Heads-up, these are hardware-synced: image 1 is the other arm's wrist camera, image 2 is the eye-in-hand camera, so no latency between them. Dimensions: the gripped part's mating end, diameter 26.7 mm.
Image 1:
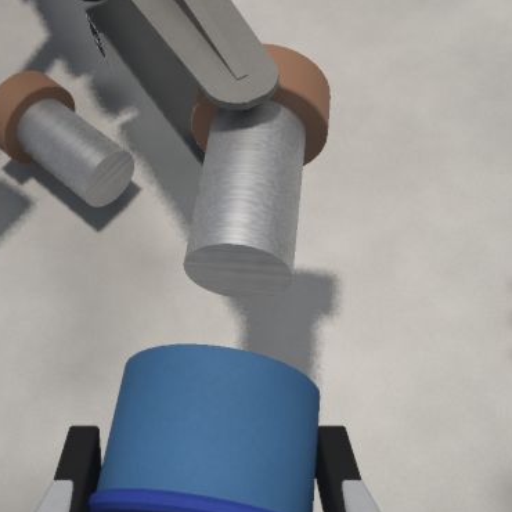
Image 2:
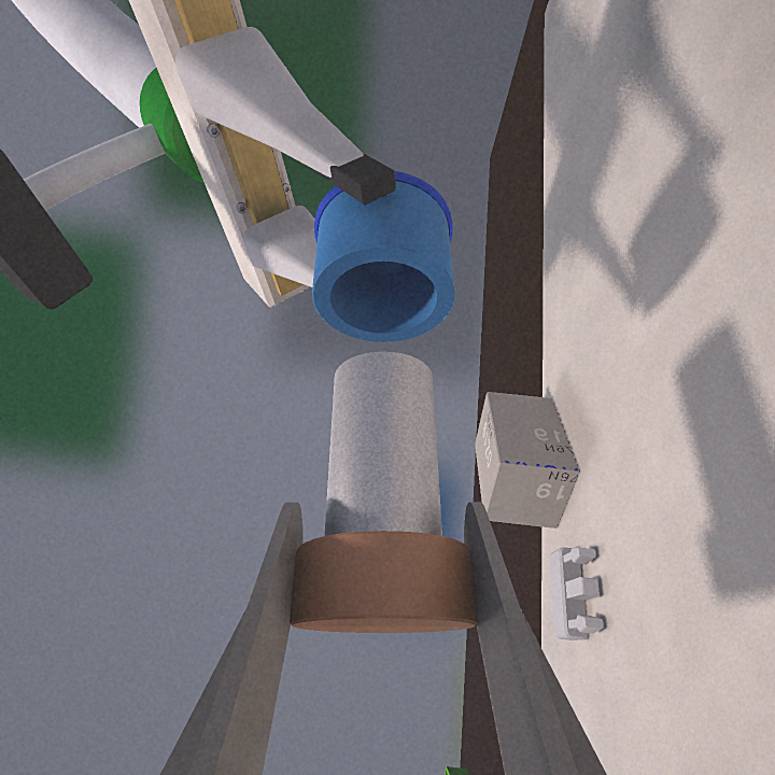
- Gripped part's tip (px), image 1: (237, 273)
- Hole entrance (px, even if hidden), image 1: (221, 383)
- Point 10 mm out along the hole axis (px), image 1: (227, 342)
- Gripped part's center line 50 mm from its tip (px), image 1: (259, 120)
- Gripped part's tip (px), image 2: (383, 379)
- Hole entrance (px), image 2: (383, 300)
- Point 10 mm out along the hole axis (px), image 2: (383, 326)
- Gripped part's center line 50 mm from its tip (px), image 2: (383, 574)
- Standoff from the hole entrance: 28.2 mm
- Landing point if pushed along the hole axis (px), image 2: (383, 300)
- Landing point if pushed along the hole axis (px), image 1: (221, 383)
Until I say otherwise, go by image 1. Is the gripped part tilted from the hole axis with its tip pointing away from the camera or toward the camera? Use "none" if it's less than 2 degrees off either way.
none
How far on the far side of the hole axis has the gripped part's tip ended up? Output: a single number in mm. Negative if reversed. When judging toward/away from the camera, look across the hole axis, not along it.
0.0
